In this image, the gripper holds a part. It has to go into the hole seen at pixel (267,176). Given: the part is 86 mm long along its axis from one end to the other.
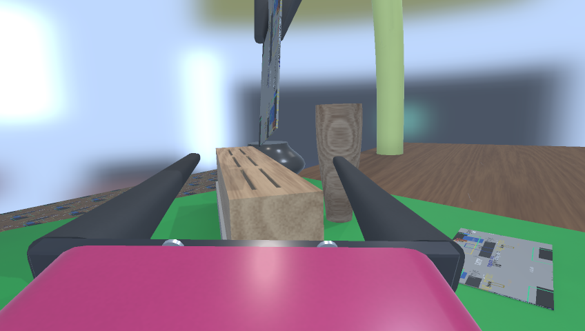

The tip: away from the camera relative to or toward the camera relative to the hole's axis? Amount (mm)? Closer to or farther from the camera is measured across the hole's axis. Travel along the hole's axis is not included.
Unclear from this view: probably between 2.0 mm away and 14.0 mm away. A closer look or another angle would help.
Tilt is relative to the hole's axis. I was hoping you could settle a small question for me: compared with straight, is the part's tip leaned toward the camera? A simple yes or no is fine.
Yes
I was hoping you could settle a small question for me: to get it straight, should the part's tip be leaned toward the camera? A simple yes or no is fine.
No
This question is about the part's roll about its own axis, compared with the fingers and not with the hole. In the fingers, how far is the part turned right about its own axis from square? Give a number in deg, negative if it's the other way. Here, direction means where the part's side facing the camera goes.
26
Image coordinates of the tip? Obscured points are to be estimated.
[266, 139]
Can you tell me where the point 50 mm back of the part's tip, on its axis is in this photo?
[270, 49]
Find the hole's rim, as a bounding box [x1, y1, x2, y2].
[257, 168, 280, 187]
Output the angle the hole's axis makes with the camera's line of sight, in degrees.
79°
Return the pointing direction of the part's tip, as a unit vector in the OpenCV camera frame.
[-0.03, 0.99, -0.11]
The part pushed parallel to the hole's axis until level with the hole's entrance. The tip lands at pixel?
[268, 174]
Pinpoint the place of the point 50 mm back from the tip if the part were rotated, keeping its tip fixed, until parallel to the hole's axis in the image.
[262, 40]
